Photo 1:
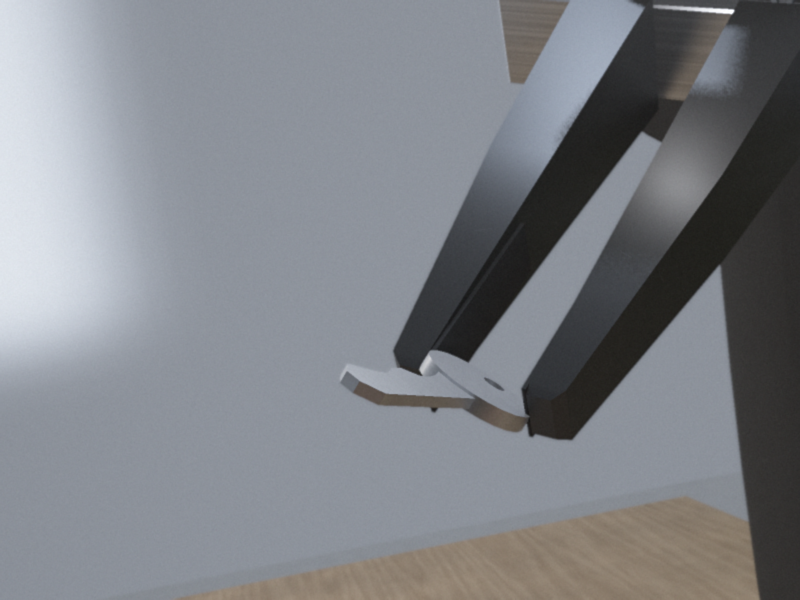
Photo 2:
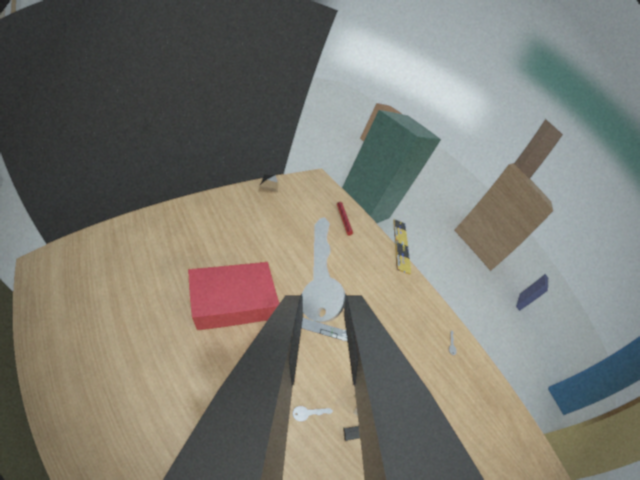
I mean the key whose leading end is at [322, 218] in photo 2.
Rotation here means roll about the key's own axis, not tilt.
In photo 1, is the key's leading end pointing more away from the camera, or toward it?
Toward
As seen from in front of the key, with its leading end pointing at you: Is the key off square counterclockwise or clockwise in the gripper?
Clockwise
